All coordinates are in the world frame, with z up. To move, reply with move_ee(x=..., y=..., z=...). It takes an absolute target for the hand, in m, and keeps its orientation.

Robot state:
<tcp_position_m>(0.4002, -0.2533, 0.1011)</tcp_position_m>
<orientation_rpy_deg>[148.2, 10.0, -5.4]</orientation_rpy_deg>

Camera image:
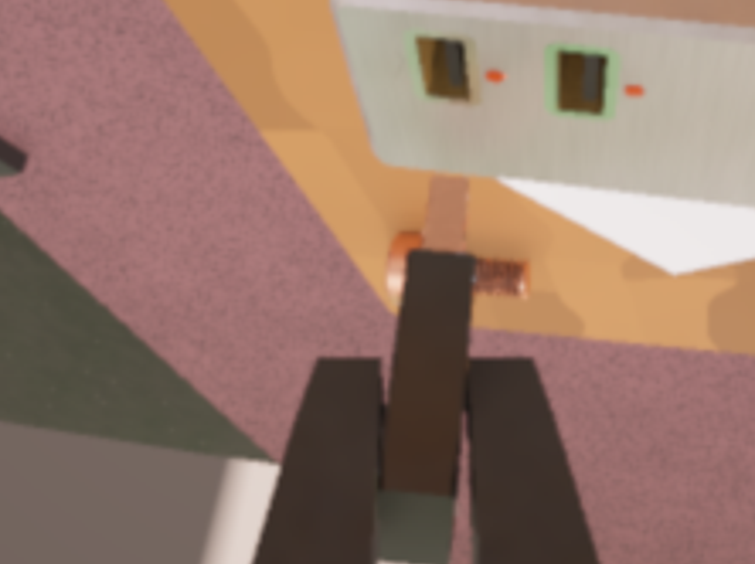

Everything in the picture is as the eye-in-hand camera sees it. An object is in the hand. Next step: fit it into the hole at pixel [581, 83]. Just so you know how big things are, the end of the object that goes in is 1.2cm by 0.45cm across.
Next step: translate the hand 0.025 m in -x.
move_ee(x=0.3752, y=-0.2533, z=0.1011)

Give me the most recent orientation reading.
[148.2, 10.0, -5.4]

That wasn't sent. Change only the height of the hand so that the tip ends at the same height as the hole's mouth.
move_ee(x=0.4002, y=-0.2533, z=0.0953)
